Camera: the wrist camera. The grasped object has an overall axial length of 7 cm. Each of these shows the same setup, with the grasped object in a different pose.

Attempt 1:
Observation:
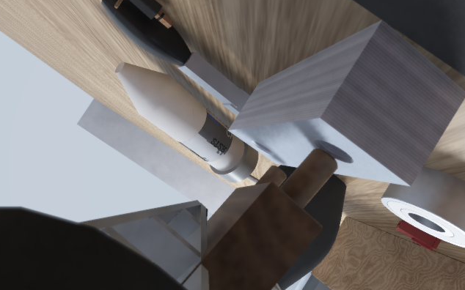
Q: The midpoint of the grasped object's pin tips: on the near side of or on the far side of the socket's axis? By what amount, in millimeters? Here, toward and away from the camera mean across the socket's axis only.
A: Far side, 6.2 mm

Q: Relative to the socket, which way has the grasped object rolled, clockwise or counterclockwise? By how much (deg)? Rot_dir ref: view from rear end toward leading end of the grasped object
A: Counterclockwise, 12 degrees

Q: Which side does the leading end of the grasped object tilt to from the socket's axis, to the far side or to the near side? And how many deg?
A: Far side, 4 degrees

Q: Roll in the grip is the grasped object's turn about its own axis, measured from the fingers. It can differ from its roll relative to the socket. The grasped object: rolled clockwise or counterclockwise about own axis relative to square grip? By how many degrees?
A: Counterclockwise, 12 degrees

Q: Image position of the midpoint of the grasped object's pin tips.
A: (298, 165)

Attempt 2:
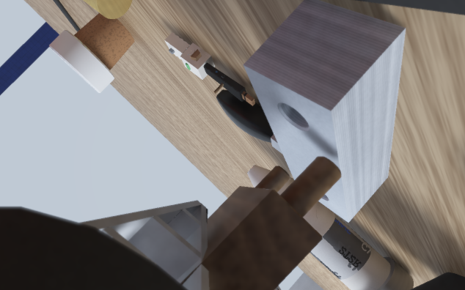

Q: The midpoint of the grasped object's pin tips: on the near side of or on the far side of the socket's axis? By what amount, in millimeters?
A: Far side, 4.6 mm

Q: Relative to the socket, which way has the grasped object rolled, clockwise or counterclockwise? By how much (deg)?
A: Clockwise, 34 degrees

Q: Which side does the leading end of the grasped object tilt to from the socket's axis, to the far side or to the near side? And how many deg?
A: Near side, 1 degree

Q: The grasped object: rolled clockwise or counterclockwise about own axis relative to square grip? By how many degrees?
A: Counterclockwise, 12 degrees

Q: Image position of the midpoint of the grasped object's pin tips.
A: (302, 168)

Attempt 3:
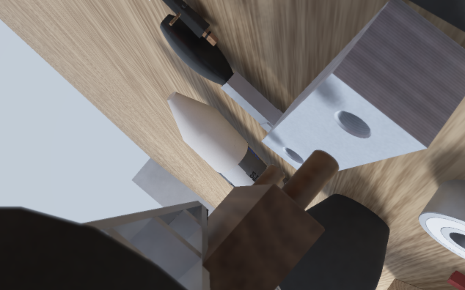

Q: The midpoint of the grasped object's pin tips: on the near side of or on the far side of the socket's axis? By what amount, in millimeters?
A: Far side, 3.4 mm

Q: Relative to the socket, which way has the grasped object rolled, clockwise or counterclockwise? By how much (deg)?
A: Clockwise, 2 degrees

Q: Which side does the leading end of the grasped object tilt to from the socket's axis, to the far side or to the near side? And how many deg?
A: Near side, 2 degrees

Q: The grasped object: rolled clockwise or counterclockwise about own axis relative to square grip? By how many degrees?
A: Counterclockwise, 11 degrees

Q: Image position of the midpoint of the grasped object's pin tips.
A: (297, 165)

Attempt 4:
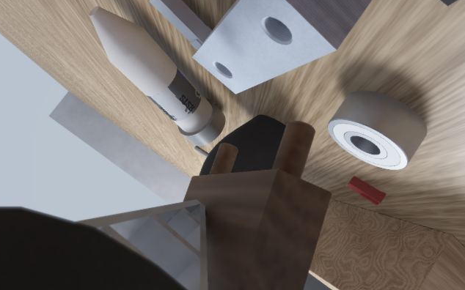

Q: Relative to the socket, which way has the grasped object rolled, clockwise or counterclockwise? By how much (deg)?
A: 0 degrees

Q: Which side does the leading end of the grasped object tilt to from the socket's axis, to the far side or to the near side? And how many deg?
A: Far side, 4 degrees

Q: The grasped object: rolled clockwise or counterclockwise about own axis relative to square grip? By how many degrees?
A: Clockwise, 1 degree

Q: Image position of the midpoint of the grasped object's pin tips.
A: (258, 138)

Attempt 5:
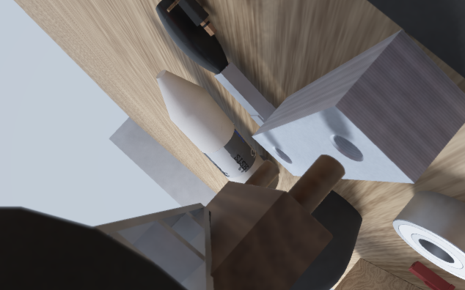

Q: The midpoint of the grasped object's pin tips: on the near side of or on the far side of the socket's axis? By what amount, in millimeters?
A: Near side, 0.2 mm

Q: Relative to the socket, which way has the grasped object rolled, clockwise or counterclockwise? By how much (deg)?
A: 0 degrees

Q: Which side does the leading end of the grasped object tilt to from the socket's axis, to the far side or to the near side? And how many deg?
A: 0 degrees

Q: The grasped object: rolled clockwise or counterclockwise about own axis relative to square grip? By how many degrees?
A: Counterclockwise, 6 degrees

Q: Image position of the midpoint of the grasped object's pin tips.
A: (297, 164)

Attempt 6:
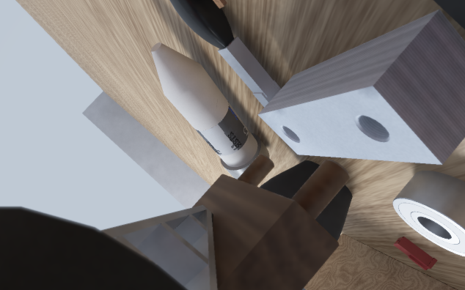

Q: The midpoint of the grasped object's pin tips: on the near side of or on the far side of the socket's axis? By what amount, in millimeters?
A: 0.0 mm

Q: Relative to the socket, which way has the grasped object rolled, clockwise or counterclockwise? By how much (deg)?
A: 0 degrees

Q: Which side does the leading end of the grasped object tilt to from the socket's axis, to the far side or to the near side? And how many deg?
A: 0 degrees

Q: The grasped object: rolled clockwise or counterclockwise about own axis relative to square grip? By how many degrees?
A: 0 degrees

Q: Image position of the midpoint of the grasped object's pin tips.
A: (295, 162)

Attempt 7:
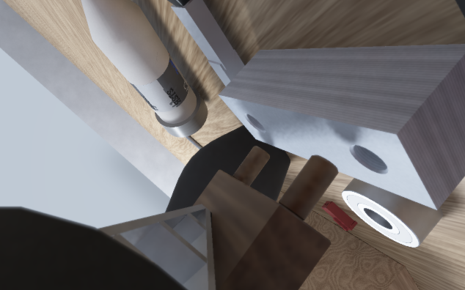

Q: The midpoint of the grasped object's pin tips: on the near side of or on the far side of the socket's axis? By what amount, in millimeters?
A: Far side, 7.6 mm

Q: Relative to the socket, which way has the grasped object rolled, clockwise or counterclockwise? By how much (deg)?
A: Counterclockwise, 19 degrees

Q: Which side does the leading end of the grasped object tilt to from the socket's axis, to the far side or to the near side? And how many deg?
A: Near side, 5 degrees

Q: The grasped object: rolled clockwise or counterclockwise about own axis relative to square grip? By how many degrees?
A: 0 degrees

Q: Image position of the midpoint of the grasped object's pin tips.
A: (287, 155)

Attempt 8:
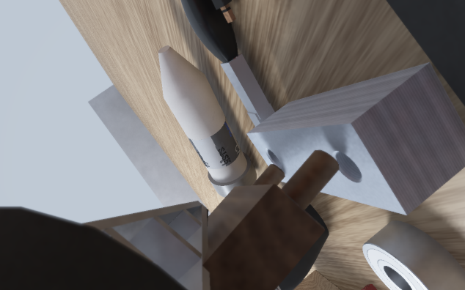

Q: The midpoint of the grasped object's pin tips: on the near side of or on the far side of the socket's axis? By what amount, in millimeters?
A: 0.0 mm

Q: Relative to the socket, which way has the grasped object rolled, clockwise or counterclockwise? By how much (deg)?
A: Counterclockwise, 11 degrees

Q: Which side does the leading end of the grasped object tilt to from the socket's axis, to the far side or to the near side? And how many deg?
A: Near side, 4 degrees

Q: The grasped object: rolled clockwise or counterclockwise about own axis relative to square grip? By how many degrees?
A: Counterclockwise, 11 degrees

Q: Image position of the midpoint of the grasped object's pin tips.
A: (297, 165)
